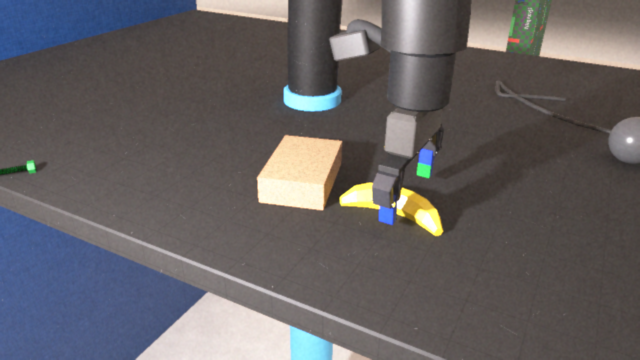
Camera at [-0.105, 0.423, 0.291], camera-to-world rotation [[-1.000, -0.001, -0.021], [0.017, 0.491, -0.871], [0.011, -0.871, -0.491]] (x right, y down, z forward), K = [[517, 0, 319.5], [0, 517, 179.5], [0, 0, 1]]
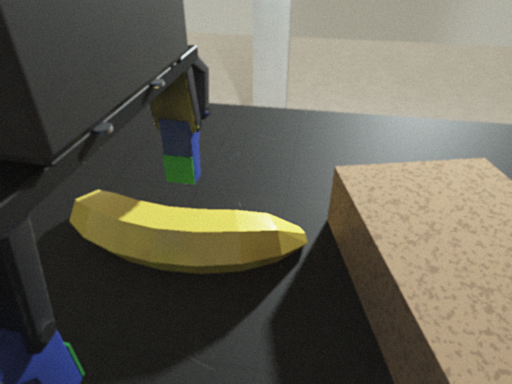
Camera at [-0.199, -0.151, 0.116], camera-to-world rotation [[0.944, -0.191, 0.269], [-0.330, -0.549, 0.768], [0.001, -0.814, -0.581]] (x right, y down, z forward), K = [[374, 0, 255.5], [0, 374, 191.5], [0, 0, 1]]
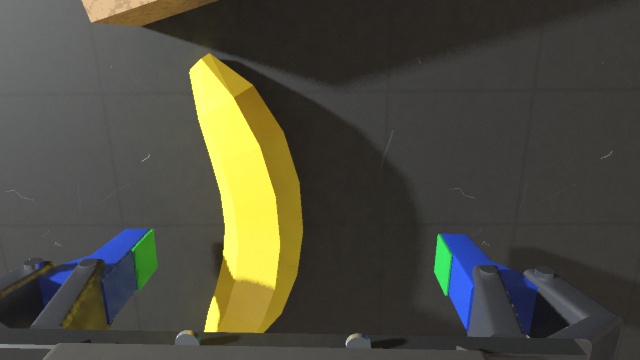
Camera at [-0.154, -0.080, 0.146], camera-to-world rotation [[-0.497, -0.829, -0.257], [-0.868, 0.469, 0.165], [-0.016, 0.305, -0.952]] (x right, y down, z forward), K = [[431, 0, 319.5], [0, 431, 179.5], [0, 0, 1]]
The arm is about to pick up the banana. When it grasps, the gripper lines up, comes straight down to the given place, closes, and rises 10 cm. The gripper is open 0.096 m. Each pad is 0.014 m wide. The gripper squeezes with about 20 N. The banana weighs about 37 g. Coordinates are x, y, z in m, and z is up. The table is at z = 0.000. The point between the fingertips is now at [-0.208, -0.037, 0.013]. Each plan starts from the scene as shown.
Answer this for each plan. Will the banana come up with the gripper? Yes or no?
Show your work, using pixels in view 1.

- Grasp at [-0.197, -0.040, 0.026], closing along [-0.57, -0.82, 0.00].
Open fingertips: [376, 203] and [417, 165]
Their height above the table: 0.026 m
Way in: clear.
Between the pads: nothing. They close 0.003 m short of it.
Answer: No

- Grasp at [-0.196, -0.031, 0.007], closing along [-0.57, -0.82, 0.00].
Open fingertips: [374, 225] and [415, 184]
Their height above the table: 0.007 m
Way in: clear.
The fingers overlap it by 0.016 m from their tips.
Width at the pads: 0.027 m
Once gripped, the pads press on it head-on.
Weight: about 37 g
Center of mass: [394, 202], 0.005 m horizontally from the middle of where it's gripped
The pads can hold that.
Answer: Yes

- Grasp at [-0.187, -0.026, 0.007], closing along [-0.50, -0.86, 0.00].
Open fingertips: [369, 229] and [405, 186]
Their height above the table: 0.007 m
Way in: clear.
The fingers overlap it by 0.016 m from their tips.
Width at the pads: 0.026 m
Once gripped, the pads press on it head-on.
Weight: about 37 g
Center of mass: [394, 202], 0.005 m horizontally from the middle of where it's gripped
The pads can hold that.
Answer: Yes
